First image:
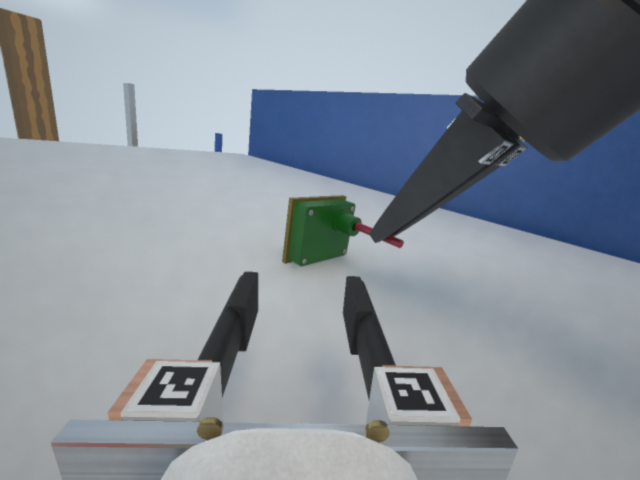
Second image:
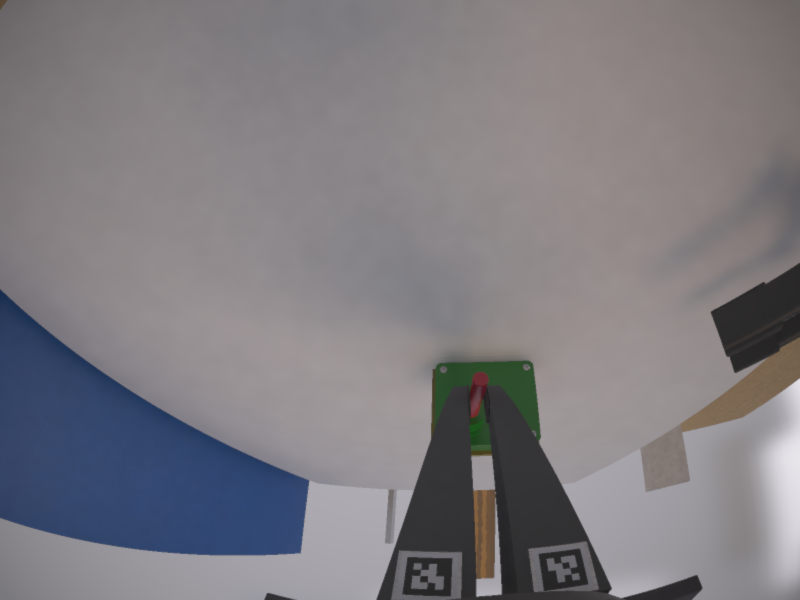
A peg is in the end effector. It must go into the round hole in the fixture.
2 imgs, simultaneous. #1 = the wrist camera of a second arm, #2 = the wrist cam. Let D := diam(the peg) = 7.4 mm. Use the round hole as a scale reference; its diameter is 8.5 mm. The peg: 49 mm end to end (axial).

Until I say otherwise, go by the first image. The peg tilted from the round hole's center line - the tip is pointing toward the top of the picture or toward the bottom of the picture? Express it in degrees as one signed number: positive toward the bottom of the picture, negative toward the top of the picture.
0
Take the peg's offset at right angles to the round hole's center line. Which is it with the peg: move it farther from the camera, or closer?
Move it farther from the camera, 1.8 mm.
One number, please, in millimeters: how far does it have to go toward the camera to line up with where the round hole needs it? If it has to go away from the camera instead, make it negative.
-1.8 mm
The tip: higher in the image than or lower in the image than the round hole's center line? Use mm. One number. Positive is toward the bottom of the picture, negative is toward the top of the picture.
-1.6
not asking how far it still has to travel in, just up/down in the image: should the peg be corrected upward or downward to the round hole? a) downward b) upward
a
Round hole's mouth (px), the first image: [355, 227]
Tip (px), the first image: [357, 226]
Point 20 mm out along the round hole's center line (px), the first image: [372, 234]
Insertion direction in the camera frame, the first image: [-0.68, -0.34, 0.65]
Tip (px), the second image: [472, 411]
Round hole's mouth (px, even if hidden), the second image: [469, 409]
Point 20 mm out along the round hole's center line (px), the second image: [471, 398]
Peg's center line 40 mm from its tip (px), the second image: [478, 385]
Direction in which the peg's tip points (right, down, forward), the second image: [0.10, 0.58, 0.81]
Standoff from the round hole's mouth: 3.1 mm
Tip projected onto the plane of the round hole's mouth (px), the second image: [471, 413]
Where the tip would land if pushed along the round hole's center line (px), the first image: [355, 225]
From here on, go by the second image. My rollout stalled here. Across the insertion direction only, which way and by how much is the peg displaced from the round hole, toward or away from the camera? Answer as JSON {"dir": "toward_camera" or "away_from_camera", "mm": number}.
{"dir": "toward_camera", "mm": 1.9}
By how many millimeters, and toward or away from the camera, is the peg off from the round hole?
1.9 mm toward the camera.
